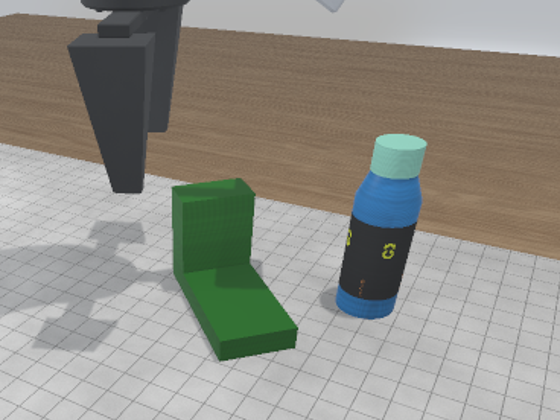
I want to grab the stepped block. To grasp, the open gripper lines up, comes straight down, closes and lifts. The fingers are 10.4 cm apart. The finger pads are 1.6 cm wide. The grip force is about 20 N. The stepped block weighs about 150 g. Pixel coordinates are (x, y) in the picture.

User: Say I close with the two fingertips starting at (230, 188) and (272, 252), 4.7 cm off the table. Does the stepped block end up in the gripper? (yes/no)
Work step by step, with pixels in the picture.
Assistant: Way in: clear.
The fingers overlap it by 2.2 cm from their tips.
Width at the pads: 2.8 cm
Once gripped, the pads press on it head-on.
Weight: about 150 g
Center of mass: (220, 264), 3.2 cm horizontally from the middle of where it's gripped
The pads can hold that.
Answer: yes
